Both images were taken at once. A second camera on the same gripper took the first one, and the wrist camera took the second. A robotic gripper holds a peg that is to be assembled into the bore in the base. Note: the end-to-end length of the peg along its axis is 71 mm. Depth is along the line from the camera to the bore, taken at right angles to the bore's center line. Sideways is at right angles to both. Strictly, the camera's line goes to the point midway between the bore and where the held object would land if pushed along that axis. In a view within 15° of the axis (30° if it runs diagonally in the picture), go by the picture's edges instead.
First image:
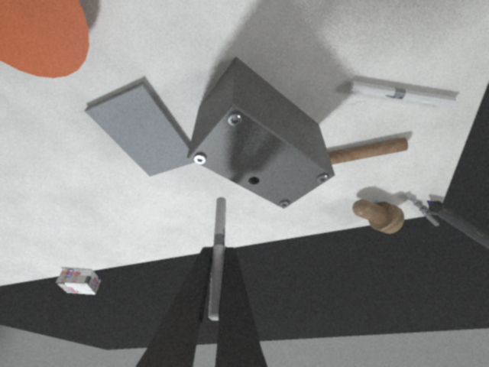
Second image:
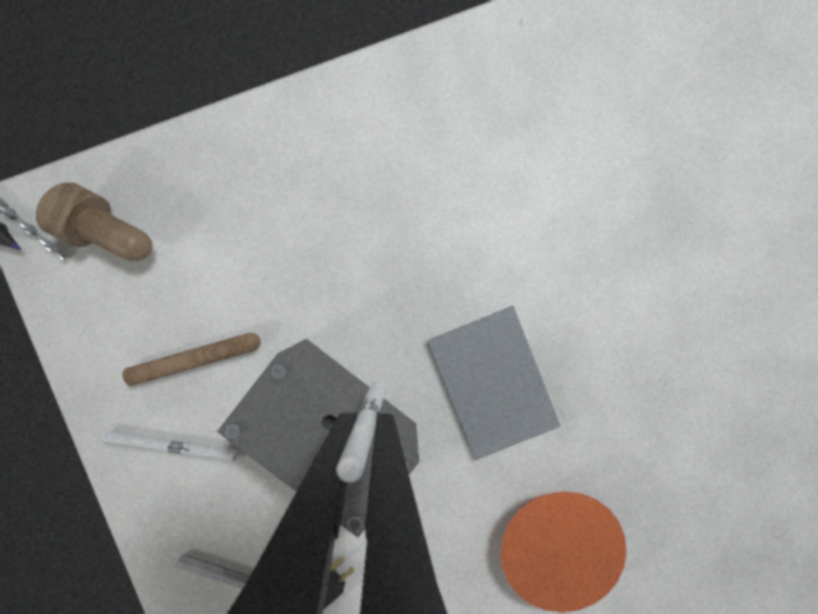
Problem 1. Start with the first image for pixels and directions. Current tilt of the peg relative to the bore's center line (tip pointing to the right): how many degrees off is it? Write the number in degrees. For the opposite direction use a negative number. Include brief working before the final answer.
Tip at (221, 199)
50 mm back along its center line: (217, 273)
If it were straight, that would be at (214, 275)
The difference has a component of 3.3 px to the right
At about 1.97 px/mm, that's 3.3 / 1.97 = 1.7 mm
Its back end leans asin(1.7 / 50) = 2° that way, so its tip points to the left
=> -2
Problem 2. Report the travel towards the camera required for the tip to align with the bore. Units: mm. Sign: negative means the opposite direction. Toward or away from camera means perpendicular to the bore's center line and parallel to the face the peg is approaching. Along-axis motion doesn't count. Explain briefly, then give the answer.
The first image: tip at (221, 199), bore at (254, 180)
The second image: tip at (378, 387), bore at (329, 422)
Let g be the gap along the axis, d the offset away from the first image's camera, and s the offset to the right in the first image
s ≈ -19.8 mm
In the first image it looks 11.5 mm out along the axis: 0.73 g + 0.68 d + 0.06 s = 11.5
In the second image it looks -21.4 mm out along the axis: 0.35 g - 0.84 d + 0.42 s = -21.4
Solving: g = 2.1 mm, d = 16.4 mm
=> +16.4
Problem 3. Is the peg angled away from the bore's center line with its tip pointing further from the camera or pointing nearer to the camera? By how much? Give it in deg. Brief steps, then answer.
If it were straight, the peg would be seen about 51° from end-on
It's seen about 48° from end-on
Its back end leans 51 - 48 = 3° nearer to the camera, so its tip points further from the camera
=> 3° further
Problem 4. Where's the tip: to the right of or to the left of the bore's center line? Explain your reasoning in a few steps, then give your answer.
Tip at (221, 199), bore at (254, 180)
Gap along the axis ≈ 2.1 mm
Pushed straight in, it lands at (221, 196)
Its miss has a component of 31.7 px to the left
Scale that way ≈ 1.6 px/mm
Offset = 31.7 / 1.6 = 19.8 mm
=> left
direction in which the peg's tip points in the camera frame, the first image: [-0.02, -0.71, 0.70]
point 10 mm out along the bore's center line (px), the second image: (325, 430)
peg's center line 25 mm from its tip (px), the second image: (371, 407)
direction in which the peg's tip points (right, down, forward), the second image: [0.03, -0.12, 0.99]
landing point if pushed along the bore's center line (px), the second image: (378, 385)
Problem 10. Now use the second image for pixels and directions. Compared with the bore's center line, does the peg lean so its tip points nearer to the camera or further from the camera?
nearer
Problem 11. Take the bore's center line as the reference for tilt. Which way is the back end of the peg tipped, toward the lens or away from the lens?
Away from the lens
